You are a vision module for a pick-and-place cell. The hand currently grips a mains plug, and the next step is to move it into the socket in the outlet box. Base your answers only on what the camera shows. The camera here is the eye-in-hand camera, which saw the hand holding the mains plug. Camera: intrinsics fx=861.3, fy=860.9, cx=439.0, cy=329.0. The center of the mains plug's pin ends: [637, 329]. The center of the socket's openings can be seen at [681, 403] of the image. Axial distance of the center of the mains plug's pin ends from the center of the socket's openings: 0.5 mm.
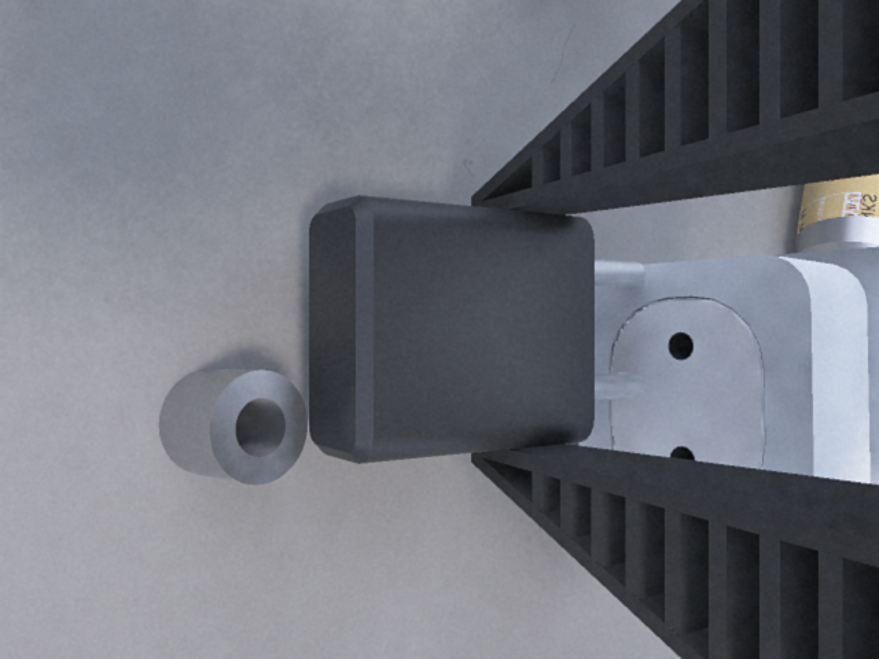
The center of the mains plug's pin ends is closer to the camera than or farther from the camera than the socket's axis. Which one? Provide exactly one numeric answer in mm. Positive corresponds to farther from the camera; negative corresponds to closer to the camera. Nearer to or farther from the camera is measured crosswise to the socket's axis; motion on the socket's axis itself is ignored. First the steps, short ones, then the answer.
Tip at [637, 329], socket at [681, 403]
Gap along the axis ≈ 0.5 mm
Pushed straight in, it lands at [639, 329]
Its miss has a component of 37.6 px farther from the camera
Scale that way ≈ 5.21 px/mm
Offset = 37.6 / 5.21 = 7.2 mm
Answer: +7.2

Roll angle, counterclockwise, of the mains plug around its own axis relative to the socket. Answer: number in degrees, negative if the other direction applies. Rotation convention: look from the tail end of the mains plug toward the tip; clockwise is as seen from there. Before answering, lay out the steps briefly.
Across its tip, its midline runs from [637, 262] to [637, 396]
Matched to the socket, that would run from [636, 262] to [638, 396]
So it's rolled about 1° clockwise
Answer: -1

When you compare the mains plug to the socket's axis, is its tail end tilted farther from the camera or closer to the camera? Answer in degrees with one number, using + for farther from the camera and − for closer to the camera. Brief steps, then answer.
If it were straight, the mains plug would be seen about 32° from end-on
It's seen about 44° from end-on
Its tail end leans 44 - 32 = 12° farther from the camera, so its tip points closer to the camera
Answer: +12
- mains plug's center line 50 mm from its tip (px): [387, 329]
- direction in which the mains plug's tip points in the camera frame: [0.83, 0.00, 0.55]
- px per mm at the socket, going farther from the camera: 5.4
